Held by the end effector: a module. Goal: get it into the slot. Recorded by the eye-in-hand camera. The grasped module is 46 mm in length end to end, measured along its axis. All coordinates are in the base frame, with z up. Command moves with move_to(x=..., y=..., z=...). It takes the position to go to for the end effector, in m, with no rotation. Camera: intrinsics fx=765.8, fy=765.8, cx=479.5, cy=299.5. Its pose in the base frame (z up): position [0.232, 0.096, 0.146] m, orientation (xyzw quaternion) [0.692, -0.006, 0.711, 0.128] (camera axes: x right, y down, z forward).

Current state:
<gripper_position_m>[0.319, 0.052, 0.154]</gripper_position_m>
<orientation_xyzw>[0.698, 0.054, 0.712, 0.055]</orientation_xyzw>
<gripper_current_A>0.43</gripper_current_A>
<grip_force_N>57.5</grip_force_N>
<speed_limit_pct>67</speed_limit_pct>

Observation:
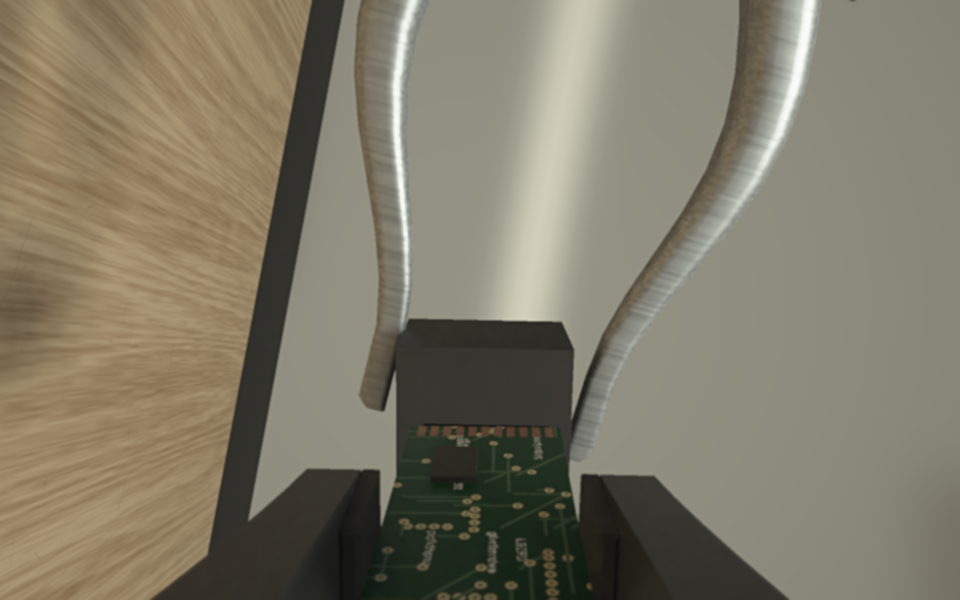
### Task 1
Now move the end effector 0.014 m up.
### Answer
move_to(x=0.319, y=0.052, z=0.168)
